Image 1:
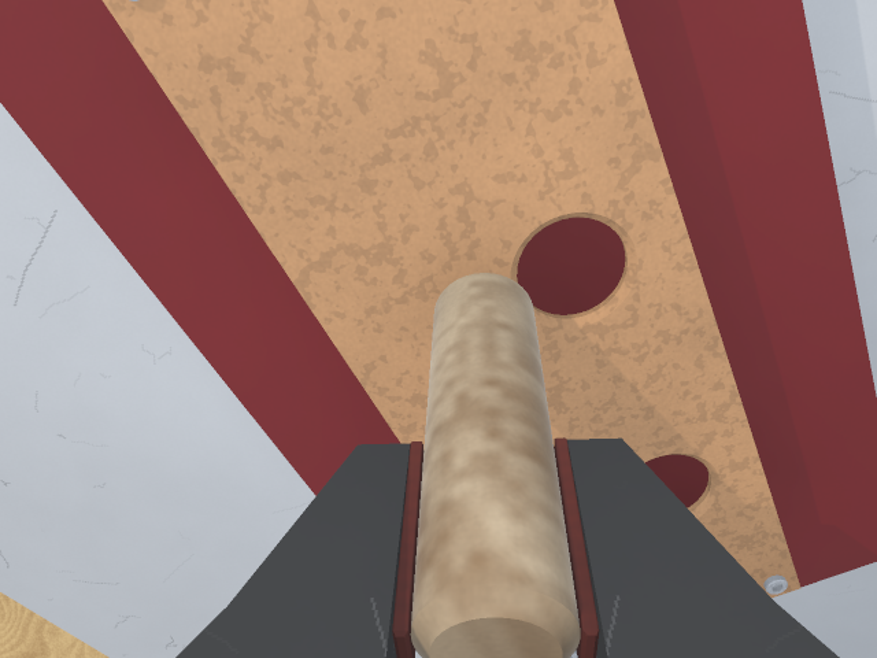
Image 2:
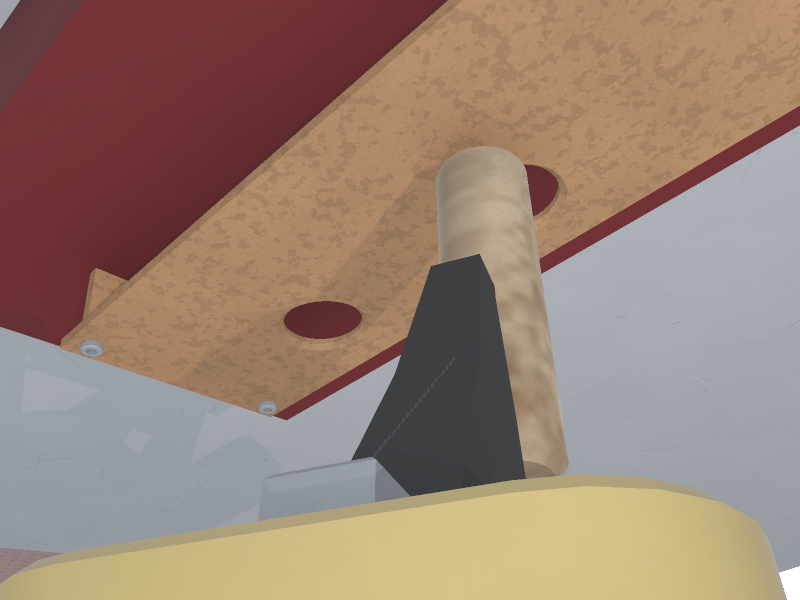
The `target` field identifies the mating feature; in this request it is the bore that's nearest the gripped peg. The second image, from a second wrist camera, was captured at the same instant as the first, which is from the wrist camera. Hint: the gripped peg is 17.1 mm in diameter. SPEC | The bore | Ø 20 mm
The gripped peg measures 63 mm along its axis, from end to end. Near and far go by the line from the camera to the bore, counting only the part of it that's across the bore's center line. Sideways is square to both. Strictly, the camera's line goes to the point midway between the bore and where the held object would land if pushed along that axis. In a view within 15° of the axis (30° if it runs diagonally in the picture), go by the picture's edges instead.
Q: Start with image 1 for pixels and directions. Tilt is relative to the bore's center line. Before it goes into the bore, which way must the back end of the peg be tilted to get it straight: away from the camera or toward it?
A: The back end must be tilted 2° toward the camera.

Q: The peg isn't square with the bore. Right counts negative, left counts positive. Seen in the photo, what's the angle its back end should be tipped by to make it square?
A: -6°

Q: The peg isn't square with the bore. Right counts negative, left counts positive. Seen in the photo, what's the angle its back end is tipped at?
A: 6°
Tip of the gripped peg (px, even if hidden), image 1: [483, 309]
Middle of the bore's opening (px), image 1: [573, 273]
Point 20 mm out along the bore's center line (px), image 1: [603, 329]
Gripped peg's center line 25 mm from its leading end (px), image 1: [486, 404]
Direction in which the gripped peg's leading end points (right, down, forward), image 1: [0.03, -0.57, 0.82]
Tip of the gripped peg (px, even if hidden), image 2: [480, 174]
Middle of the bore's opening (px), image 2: [513, 203]
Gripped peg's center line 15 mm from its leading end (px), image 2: [485, 231]
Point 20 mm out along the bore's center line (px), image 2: [532, 279]
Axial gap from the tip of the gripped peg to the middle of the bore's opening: 4.9 mm
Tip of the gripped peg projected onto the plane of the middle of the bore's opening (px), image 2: [476, 156]
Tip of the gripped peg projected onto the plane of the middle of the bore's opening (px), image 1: [480, 296]
